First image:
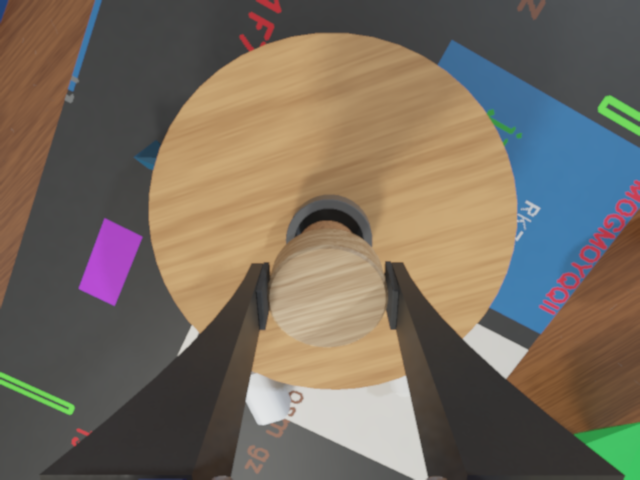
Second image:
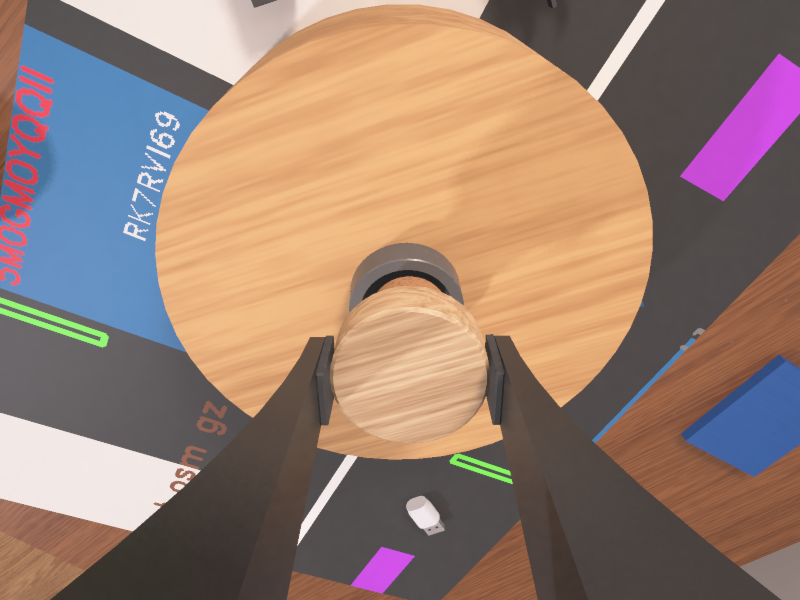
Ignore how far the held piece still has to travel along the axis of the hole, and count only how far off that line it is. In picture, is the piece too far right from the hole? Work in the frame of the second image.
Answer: Yes
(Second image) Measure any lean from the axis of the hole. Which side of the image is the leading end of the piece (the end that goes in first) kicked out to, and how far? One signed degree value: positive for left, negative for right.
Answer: -2°
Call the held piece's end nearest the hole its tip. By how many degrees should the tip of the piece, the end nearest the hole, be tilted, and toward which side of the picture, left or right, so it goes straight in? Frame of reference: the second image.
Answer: 2° to the left
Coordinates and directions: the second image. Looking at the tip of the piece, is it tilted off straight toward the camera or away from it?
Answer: Away
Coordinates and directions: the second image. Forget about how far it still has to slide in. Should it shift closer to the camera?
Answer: No
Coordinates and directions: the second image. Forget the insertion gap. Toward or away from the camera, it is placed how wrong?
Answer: Too much toward the camera
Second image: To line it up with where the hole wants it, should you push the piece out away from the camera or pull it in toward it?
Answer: Push out
